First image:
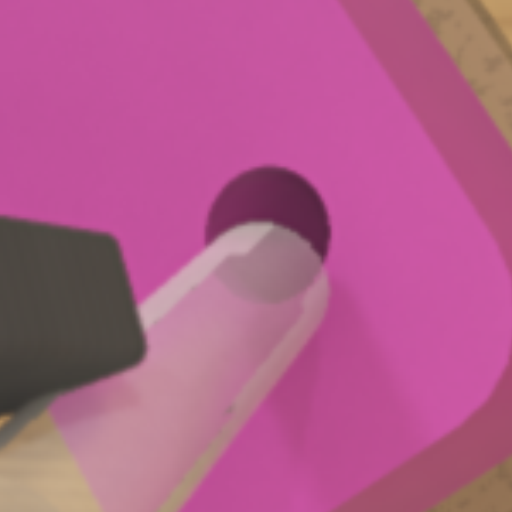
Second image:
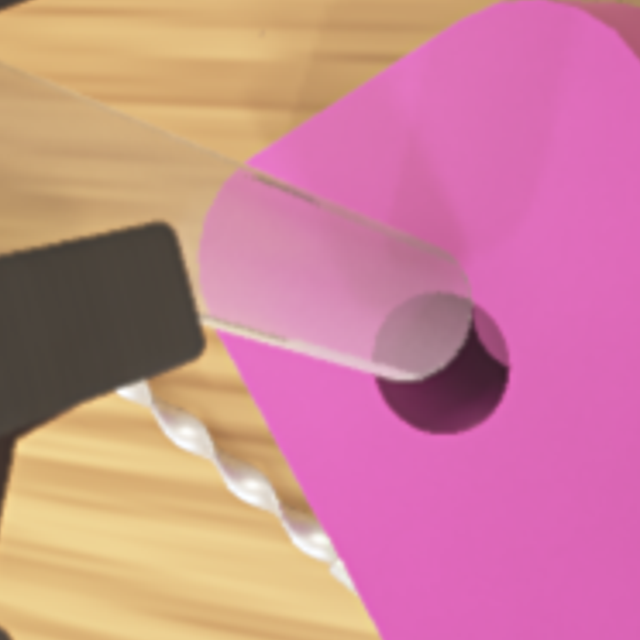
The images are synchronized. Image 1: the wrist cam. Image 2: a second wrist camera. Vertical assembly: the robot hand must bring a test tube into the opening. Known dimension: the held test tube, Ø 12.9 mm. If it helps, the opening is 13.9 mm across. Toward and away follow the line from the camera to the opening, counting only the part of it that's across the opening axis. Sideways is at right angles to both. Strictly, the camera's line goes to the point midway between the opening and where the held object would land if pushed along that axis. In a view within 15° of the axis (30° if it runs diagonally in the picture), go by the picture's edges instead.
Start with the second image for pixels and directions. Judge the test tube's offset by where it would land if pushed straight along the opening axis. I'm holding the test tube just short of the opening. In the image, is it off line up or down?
up

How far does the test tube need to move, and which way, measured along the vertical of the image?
5 mm toward the bottom

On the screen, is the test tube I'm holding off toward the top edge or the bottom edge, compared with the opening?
top

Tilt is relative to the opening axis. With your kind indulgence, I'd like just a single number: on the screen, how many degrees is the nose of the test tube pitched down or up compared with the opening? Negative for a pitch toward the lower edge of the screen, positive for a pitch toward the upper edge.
-21.0°

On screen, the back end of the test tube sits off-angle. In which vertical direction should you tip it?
Down

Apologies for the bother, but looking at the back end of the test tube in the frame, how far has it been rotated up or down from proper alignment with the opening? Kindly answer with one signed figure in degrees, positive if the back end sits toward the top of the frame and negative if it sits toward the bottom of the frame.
+21.0°
